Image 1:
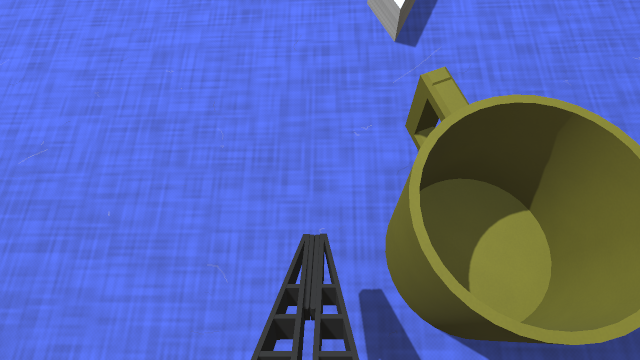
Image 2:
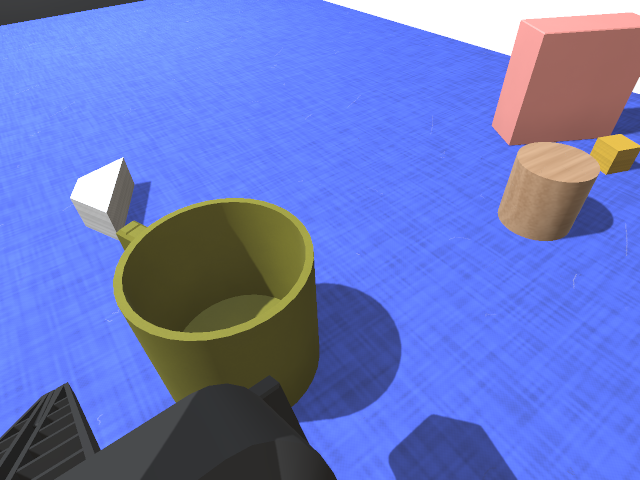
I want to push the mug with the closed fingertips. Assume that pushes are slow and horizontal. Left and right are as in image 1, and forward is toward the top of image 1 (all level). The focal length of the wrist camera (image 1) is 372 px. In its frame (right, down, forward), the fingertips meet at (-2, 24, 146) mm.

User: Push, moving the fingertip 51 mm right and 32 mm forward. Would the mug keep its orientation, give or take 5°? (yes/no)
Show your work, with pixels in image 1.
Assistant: The push goes from (315, 240) to (436, 163).
In image 1, it goes mostly right.
The center of mass is at (483, 224). Projected to the push's height, it's at (501, 210).
The push's line passes above the center of mass.
Pushing right, above the center of mass, turns it clockwise.
Answer: no

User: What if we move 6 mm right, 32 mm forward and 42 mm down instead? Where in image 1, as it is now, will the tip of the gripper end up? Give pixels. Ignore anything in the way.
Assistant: (332, 199)

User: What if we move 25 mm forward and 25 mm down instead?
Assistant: (319, 199)

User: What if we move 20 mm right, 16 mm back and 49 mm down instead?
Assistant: (362, 293)

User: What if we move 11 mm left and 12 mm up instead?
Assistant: (281, 232)

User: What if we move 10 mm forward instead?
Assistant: (315, 216)
